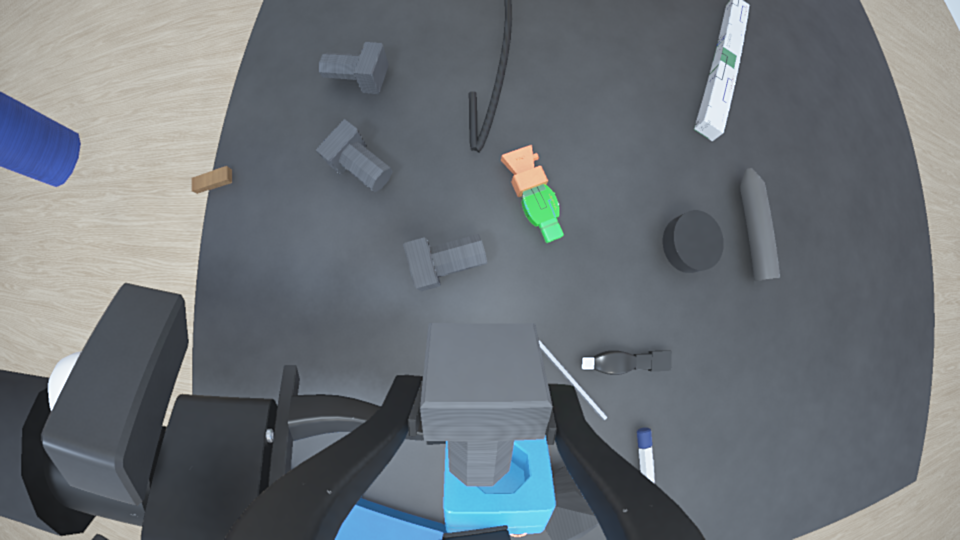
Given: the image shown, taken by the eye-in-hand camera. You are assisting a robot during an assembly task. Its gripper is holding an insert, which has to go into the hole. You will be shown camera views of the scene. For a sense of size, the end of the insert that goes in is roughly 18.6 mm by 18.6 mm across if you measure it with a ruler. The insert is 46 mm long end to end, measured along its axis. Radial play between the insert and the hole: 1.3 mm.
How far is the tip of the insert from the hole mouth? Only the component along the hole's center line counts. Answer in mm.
11.2 mm
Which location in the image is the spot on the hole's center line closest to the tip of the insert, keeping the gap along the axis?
(500, 449)
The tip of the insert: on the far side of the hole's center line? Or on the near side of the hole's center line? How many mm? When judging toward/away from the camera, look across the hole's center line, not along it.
5.2 mm to the near side
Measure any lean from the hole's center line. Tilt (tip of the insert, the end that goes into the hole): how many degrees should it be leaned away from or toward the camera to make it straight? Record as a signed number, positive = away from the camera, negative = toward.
2.1°
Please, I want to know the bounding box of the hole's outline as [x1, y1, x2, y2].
[467, 439, 529, 492]
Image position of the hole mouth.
(498, 465)
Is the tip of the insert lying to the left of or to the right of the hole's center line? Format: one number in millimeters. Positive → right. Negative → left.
-6.4
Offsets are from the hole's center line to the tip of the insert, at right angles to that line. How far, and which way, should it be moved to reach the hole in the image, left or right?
6.4 mm right
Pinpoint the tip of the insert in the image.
(478, 461)
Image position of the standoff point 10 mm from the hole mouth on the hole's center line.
(500, 450)
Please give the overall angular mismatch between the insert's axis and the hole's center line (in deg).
2.1
